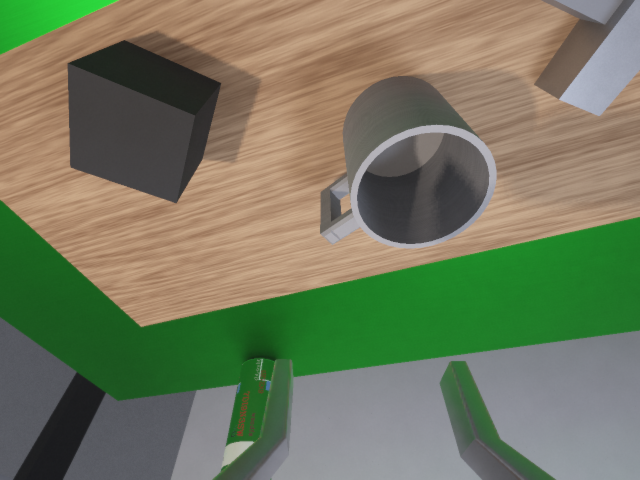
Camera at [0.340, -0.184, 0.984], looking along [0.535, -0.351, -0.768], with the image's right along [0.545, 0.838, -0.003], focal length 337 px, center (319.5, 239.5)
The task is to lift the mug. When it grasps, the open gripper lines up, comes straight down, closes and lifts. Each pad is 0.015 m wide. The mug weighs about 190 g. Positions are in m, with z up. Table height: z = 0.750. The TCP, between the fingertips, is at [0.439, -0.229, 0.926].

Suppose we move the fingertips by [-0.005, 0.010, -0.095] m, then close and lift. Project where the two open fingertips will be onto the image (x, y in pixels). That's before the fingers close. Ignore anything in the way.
[314, 195] and [409, 197]

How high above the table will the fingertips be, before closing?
0.081 m

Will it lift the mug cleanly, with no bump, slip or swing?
Yes

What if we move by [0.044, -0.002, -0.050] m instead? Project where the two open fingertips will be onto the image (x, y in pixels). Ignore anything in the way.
[345, 319] and [442, 320]

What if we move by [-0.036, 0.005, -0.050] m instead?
[257, 206] and [389, 208]

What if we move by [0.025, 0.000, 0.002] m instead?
[331, 406] and [469, 407]
